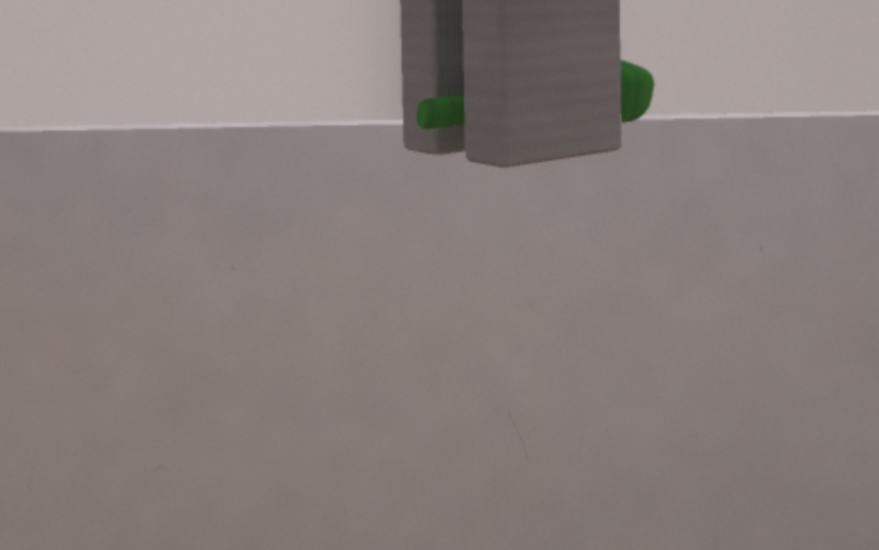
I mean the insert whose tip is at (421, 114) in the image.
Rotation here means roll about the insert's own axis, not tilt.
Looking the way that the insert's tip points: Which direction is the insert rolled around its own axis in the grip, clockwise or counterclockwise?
Counterclockwise
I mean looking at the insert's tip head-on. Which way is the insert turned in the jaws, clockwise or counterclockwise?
Clockwise
